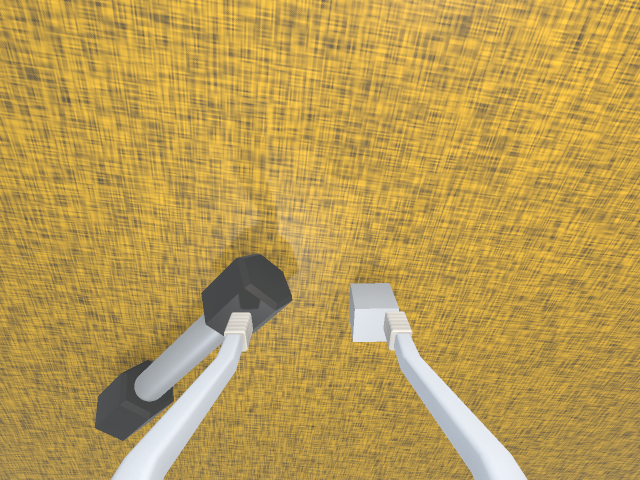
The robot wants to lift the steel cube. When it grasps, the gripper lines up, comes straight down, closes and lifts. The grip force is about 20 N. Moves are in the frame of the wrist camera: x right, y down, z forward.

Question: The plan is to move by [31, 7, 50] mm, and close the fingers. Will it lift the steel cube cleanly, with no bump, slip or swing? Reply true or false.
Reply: true
